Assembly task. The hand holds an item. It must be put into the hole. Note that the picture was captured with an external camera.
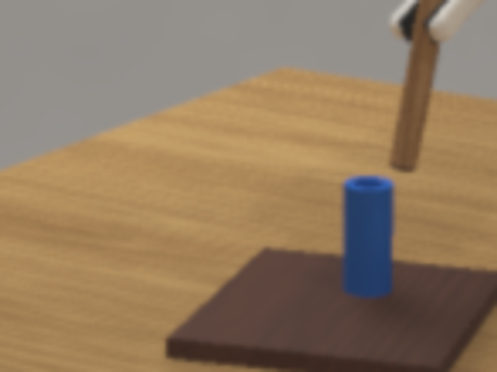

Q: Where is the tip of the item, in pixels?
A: (401, 171)
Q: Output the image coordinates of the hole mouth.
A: (368, 182)
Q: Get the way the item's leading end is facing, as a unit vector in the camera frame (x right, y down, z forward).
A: [-0.19, 0.98, 0.09]
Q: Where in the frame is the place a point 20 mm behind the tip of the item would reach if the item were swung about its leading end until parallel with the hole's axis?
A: (402, 99)
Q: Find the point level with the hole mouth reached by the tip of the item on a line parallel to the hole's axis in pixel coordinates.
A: (401, 177)
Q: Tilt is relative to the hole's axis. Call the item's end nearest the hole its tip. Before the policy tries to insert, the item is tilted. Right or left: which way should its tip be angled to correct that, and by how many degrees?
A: Right, 10 degrees
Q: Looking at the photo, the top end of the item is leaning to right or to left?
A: right
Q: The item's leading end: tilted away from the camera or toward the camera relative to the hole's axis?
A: toward
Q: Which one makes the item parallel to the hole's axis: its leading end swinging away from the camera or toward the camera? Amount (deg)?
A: 17° away
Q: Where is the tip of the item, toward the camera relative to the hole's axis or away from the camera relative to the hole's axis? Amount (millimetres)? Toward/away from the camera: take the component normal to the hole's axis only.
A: Hard to tell from this view: probably between 3 mm away and 17 mm away. I'd look again from closer, or from another side.
